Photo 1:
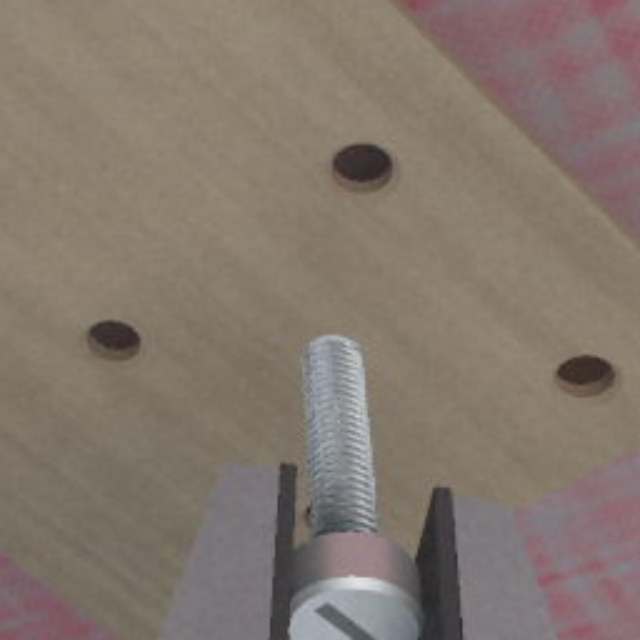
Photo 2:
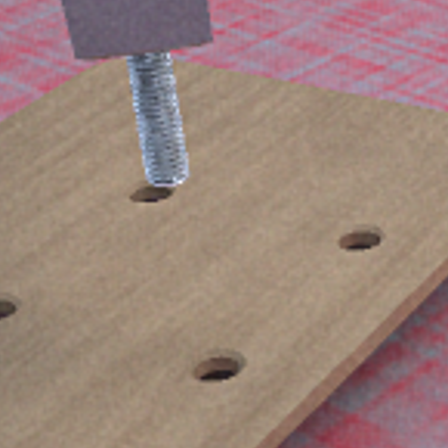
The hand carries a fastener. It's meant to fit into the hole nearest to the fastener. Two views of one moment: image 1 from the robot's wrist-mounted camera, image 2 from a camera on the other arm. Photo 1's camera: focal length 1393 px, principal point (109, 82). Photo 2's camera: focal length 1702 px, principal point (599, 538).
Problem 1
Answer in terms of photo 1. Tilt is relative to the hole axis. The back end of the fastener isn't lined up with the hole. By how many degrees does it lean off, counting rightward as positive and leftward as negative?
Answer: +3°
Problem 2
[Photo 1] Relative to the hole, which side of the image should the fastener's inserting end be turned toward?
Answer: Right
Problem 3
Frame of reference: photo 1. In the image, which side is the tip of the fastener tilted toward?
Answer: Left
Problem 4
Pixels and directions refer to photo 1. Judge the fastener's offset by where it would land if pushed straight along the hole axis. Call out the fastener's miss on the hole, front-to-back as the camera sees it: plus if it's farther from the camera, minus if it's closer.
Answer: +1.3 mm
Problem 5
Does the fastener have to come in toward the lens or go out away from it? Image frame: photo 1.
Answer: in
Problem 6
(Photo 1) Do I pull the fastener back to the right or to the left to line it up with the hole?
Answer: right
